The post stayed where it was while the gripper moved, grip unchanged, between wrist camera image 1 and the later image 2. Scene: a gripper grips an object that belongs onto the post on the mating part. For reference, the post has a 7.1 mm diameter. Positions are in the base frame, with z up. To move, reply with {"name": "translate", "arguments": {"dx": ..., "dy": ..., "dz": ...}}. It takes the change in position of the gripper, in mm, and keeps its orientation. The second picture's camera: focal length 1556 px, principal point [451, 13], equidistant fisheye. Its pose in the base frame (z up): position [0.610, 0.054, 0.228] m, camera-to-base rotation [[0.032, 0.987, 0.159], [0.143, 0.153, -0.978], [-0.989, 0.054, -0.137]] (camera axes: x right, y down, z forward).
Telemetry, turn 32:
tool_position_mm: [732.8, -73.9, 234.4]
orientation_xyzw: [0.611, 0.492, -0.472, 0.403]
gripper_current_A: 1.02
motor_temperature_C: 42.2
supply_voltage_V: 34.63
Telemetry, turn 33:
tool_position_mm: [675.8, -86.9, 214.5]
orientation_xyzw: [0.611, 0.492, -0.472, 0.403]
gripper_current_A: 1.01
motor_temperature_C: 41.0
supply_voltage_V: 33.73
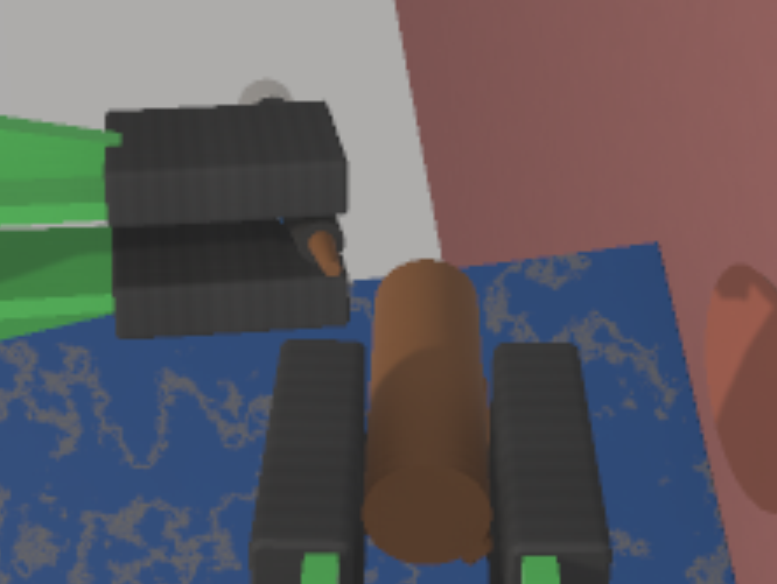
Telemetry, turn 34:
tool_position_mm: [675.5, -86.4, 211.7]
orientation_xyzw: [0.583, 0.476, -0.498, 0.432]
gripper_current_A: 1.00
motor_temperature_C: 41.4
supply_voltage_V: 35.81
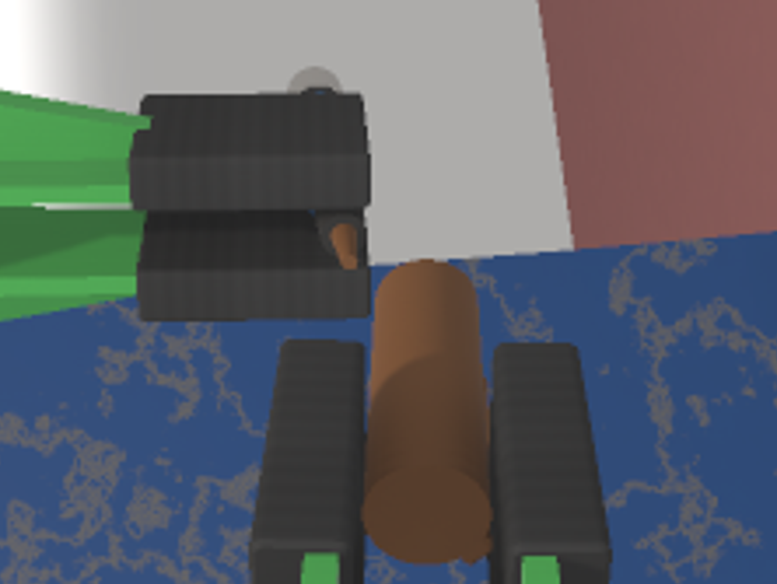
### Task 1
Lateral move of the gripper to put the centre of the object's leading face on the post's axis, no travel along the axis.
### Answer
{"name": "translate", "arguments": {"dx": 6.9, "dy": -1.1, "dz": 6.7}}
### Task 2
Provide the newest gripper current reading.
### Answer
1.00 A
